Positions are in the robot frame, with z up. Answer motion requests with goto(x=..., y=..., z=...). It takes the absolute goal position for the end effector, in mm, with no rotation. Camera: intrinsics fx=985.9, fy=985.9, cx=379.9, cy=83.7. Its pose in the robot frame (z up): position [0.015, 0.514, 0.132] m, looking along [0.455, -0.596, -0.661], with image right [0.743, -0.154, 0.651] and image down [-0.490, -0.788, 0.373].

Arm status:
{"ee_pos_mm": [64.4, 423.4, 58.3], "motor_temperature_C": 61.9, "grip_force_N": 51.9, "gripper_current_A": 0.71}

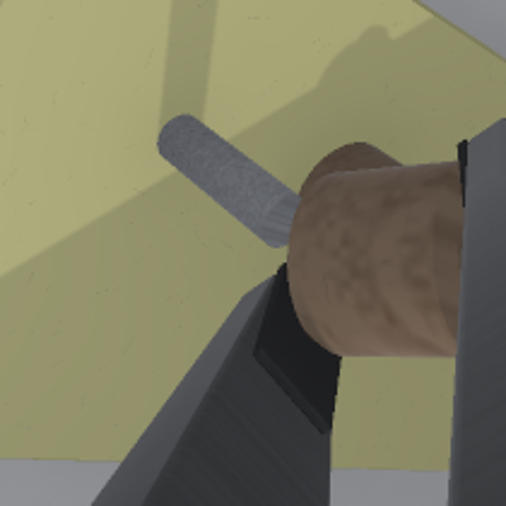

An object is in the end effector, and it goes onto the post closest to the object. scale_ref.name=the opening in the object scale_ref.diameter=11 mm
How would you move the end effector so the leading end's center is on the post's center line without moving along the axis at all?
goto(x=65.3, y=421.0, z=58.3)
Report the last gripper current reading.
0.71 A
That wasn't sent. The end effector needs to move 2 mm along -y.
goto(x=64.4, y=421.4, z=58.3)
